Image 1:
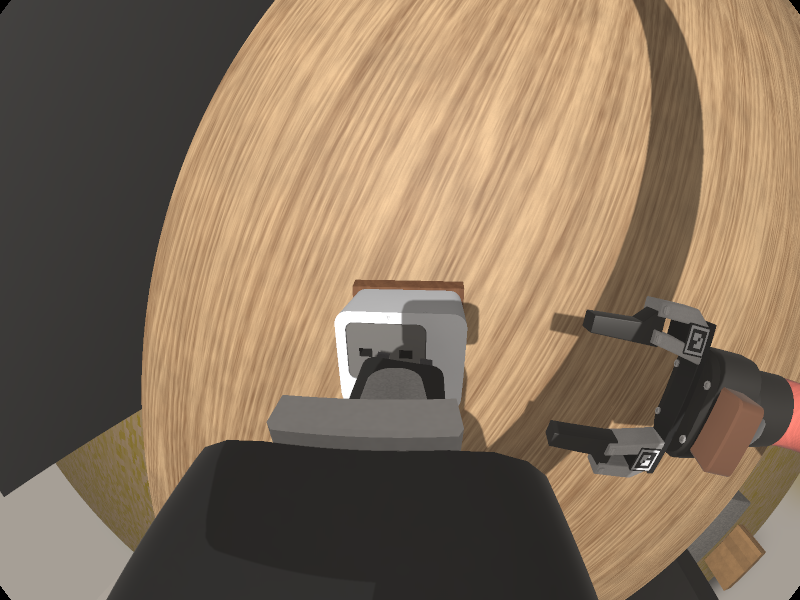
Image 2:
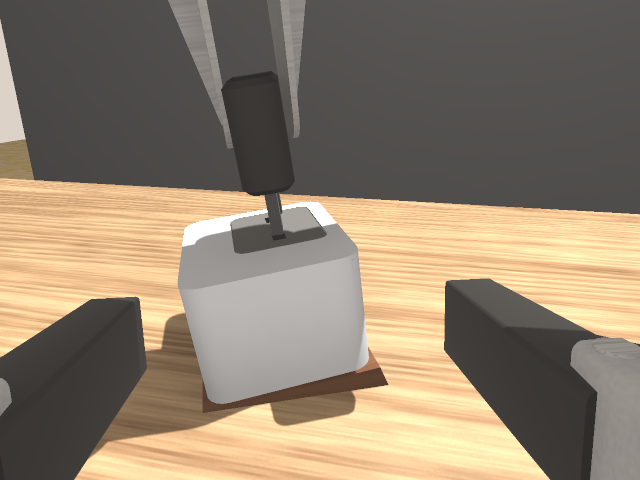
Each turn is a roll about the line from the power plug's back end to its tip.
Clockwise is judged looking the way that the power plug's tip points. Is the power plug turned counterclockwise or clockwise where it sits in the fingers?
Clockwise
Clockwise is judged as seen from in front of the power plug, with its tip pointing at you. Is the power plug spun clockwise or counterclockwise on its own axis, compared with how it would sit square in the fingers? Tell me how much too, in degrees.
Counterclockwise, 8°
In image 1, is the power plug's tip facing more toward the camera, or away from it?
Away
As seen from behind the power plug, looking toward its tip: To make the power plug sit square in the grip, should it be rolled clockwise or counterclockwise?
Counterclockwise
